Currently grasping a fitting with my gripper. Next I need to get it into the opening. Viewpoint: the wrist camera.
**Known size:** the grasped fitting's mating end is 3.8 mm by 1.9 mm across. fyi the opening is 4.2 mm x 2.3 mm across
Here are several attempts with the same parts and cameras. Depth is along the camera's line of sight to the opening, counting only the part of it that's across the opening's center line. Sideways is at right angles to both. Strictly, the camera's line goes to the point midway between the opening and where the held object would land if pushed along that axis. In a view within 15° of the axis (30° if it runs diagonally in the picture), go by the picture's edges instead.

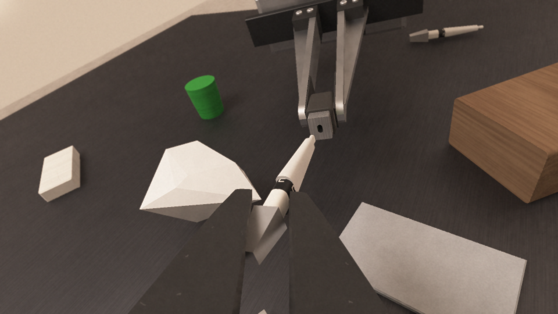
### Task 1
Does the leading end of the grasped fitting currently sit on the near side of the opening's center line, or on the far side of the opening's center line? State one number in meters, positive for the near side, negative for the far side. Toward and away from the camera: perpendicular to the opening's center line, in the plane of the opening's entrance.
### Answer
0.000
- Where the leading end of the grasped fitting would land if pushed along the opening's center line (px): (315, 127)

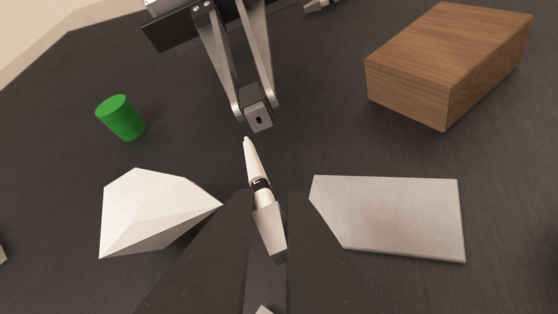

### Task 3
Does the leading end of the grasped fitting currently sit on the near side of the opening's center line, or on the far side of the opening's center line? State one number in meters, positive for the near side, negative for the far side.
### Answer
-0.002
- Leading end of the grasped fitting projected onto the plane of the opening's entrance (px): (244, 125)

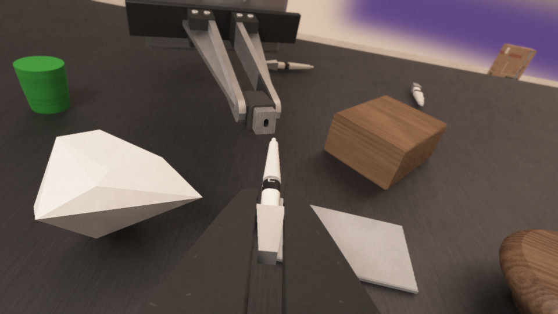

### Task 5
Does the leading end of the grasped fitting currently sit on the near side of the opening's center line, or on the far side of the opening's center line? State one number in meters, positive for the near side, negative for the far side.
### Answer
-0.003
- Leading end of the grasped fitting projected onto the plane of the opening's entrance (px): (265, 129)

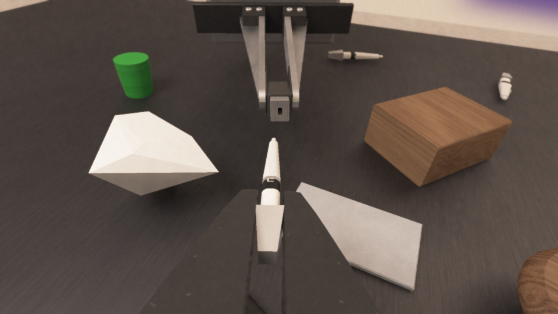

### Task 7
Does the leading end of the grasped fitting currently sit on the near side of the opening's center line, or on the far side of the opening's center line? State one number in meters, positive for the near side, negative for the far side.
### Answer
-0.001
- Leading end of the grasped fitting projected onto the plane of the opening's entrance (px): (272, 113)

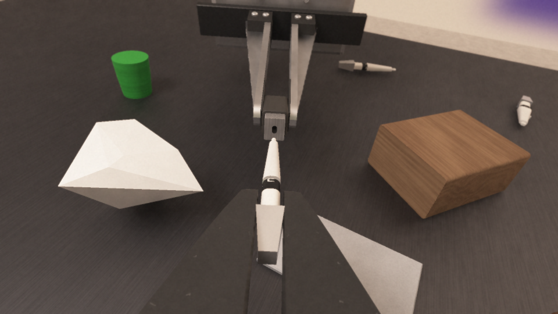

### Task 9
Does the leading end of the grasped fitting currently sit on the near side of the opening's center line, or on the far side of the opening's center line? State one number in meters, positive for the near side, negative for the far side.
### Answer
0.000
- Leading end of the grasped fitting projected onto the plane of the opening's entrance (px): (274, 129)

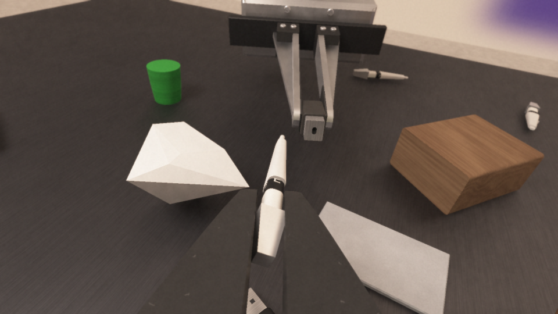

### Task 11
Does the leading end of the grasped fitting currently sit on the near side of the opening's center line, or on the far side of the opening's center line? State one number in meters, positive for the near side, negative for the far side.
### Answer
0.010
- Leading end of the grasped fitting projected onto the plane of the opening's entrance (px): (281, 115)
